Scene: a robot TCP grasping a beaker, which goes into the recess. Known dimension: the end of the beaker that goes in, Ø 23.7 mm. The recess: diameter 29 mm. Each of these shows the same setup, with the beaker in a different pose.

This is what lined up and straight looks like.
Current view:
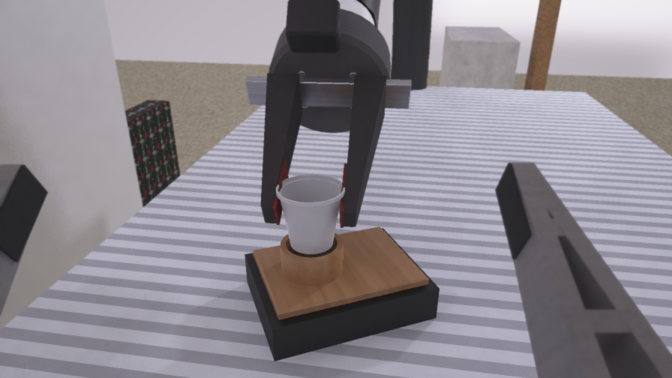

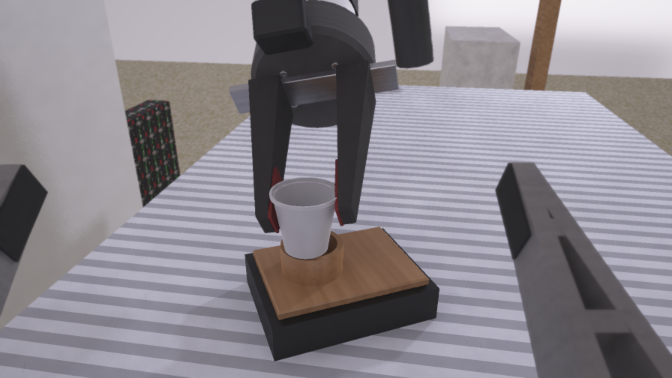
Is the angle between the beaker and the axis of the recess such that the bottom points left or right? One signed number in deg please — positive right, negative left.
0
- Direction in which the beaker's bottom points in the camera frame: [0.00, 0.91, 0.42]
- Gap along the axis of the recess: 0.9 mm

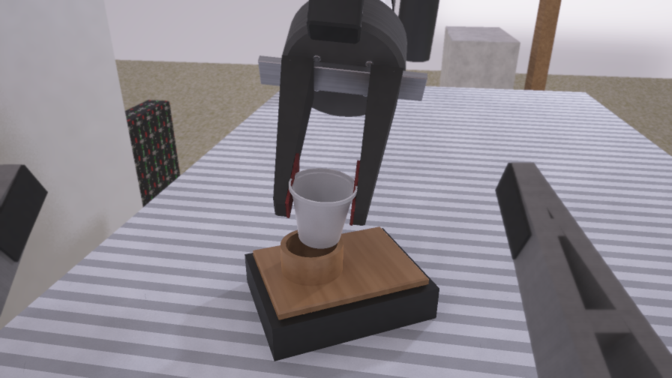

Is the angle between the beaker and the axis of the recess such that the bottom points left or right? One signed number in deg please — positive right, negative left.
-4
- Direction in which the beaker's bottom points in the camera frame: [-0.08, 0.85, 0.51]
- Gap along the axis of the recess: 1.7 mm

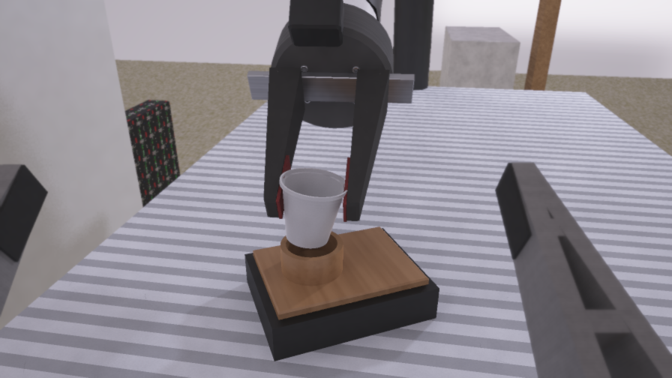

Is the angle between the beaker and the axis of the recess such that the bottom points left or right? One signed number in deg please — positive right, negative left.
-8
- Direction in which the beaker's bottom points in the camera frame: [-0.14, 0.89, 0.42]
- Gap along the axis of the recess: 4.1 mm

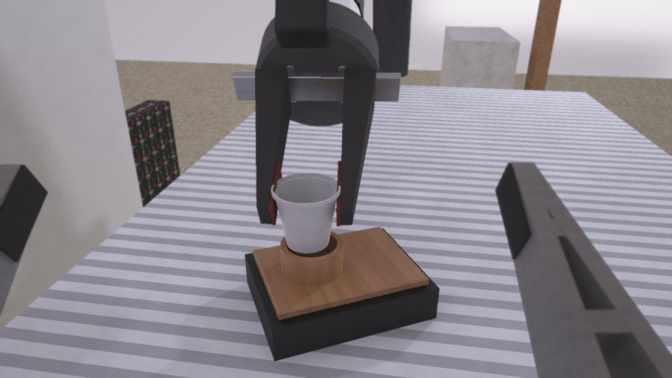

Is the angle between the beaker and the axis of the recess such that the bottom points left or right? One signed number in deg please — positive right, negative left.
+1
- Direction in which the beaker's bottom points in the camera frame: [0.00, 0.89, 0.46]
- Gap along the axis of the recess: 1.1 mm

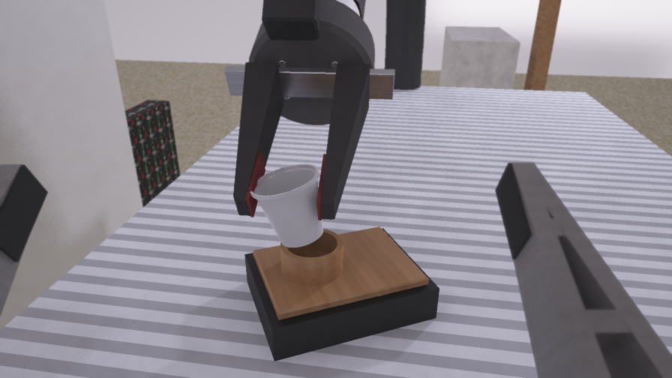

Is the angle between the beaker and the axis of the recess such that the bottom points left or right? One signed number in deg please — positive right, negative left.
+14
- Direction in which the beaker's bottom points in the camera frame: [0.25, 0.88, 0.40]
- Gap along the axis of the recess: 9.0 mm

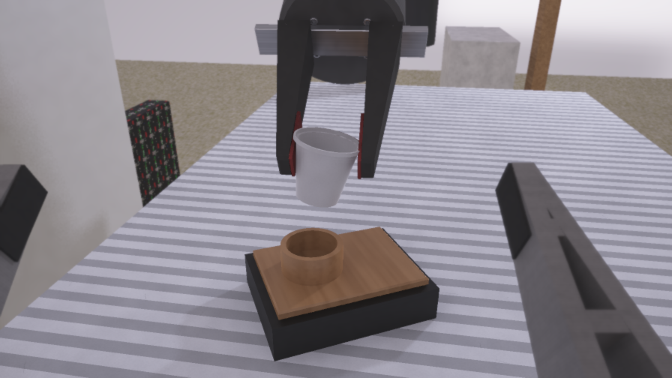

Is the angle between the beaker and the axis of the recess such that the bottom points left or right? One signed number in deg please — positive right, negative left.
-11
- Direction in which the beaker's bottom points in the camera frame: [-0.20, 0.89, 0.41]
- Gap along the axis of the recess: 25.8 mm

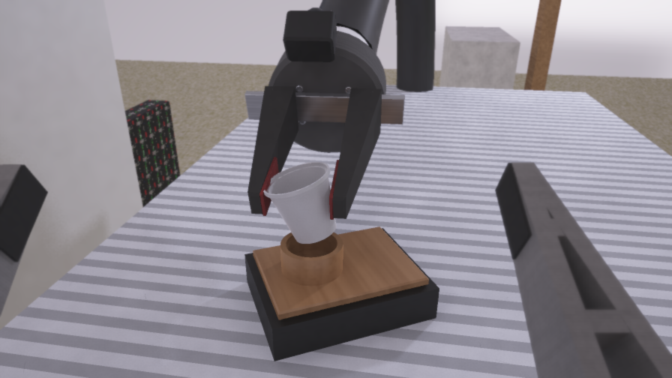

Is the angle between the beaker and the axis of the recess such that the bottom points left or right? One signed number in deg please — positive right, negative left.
+17
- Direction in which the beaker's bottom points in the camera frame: [0.30, 0.87, 0.39]
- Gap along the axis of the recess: 8.0 mm
